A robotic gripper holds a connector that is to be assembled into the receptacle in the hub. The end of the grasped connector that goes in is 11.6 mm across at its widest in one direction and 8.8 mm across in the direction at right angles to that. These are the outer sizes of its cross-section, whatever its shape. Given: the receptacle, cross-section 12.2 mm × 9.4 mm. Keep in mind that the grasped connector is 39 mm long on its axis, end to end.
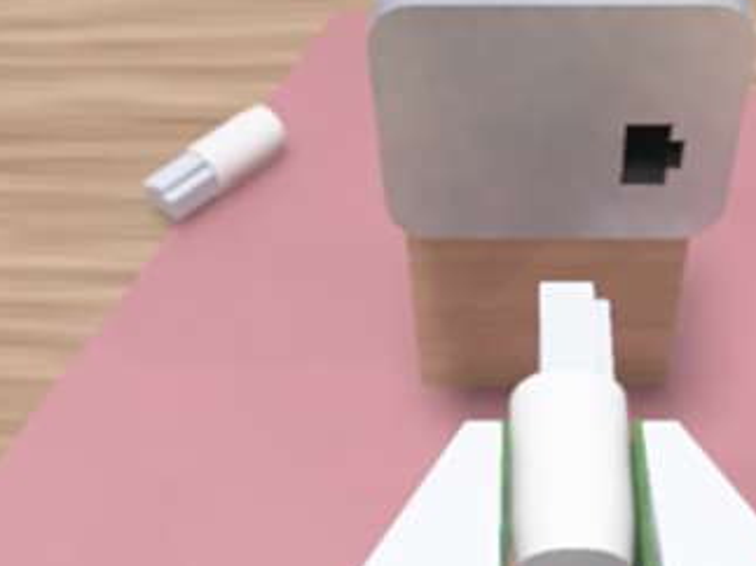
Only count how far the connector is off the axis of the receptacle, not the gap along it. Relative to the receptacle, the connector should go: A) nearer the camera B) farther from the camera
B

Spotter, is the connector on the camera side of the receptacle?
Yes
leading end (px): (564, 312)

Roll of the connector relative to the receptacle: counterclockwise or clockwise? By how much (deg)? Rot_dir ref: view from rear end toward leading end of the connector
0.0°

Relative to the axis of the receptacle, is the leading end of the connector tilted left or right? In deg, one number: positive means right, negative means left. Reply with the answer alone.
0.1
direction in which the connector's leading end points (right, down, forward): [0.00, -0.79, 0.61]
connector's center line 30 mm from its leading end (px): (571, 504)
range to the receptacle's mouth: 18.5 cm
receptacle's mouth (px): (645, 154)
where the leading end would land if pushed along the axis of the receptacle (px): (558, 122)
